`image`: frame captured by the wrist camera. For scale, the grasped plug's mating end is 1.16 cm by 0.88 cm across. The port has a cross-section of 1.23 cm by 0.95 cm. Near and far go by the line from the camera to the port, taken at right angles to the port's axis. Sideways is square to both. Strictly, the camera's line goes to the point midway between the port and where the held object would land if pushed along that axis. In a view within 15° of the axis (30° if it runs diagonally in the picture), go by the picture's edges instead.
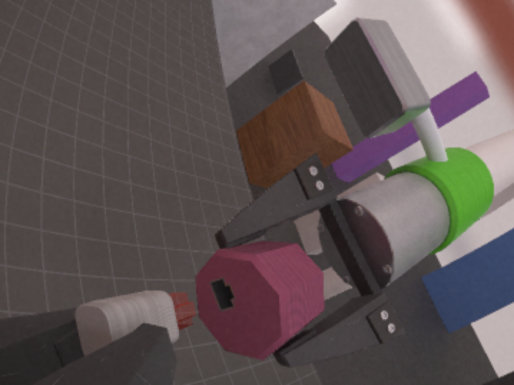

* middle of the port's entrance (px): (221, 294)
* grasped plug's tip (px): (182, 308)
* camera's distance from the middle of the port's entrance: 16.0 cm
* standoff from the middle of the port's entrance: 26.7 mm
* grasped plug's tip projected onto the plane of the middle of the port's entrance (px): (224, 293)
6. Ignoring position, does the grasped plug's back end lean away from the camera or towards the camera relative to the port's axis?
towards
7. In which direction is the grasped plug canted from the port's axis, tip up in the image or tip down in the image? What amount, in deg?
0.0°
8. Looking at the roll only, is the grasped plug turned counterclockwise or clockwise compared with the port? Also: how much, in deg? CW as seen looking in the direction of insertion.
clockwise, 12.9°
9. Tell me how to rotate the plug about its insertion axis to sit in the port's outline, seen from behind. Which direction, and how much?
Counterclockwise, 12.9 degrees
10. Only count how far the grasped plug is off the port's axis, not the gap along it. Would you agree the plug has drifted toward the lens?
Yes
